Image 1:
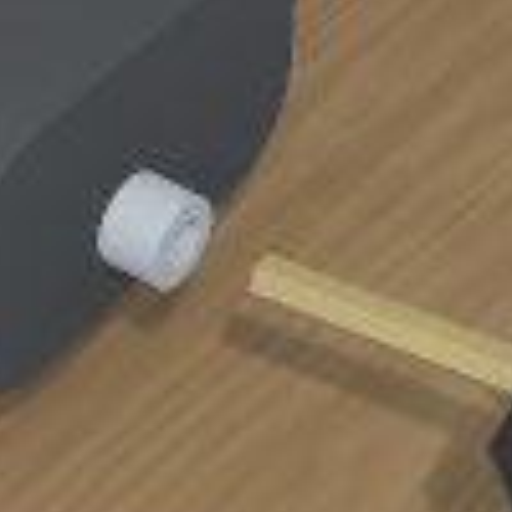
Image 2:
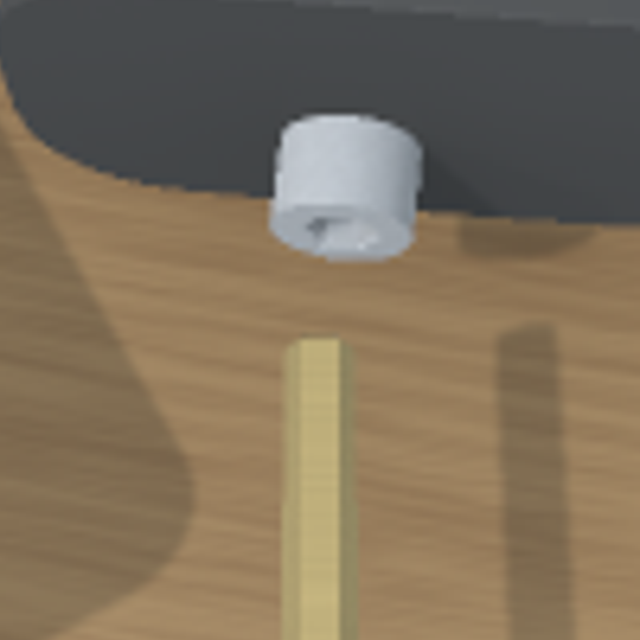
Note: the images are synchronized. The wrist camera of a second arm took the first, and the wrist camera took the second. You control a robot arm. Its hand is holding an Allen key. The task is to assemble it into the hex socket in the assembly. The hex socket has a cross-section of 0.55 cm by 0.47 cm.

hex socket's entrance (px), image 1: (183, 244)
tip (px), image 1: (257, 274)
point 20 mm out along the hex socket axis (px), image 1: (352, 330)
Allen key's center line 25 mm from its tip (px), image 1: (494, 365)
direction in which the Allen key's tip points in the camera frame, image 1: [-0.88, -0.33, 0.35]
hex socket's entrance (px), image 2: (340, 232)
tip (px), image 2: (320, 345)
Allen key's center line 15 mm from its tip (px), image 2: (320, 554)
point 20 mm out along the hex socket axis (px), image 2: (307, 501)
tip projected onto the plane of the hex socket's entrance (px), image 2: (334, 224)
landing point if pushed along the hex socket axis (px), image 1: (181, 236)
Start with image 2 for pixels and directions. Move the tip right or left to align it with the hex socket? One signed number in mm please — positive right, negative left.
0.5
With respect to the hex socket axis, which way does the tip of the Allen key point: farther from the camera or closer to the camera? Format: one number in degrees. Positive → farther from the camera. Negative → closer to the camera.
2
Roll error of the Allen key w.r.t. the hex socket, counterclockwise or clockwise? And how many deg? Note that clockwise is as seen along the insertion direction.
Hard to tell from this view: probably between 24 degrees clockwise and 8 degrees counterclockwise. A closer look or another angle would help.
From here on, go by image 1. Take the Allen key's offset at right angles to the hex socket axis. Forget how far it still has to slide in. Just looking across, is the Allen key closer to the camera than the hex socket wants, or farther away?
closer
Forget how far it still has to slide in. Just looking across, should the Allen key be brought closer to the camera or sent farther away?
farther away
